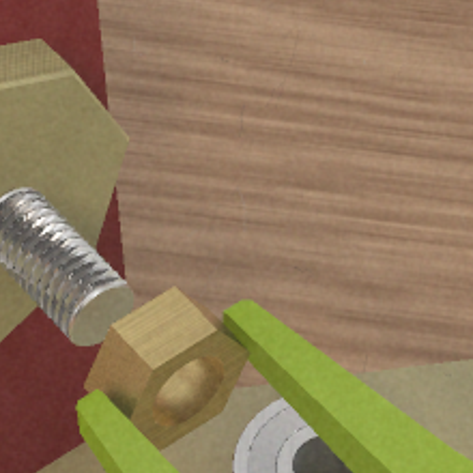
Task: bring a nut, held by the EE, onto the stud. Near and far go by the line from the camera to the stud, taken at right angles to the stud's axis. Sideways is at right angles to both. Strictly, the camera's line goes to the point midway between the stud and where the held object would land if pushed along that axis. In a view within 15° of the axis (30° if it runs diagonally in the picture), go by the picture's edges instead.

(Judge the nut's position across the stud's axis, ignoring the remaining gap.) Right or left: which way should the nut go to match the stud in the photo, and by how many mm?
Left, 2.0 mm
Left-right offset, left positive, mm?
-2.0 mm
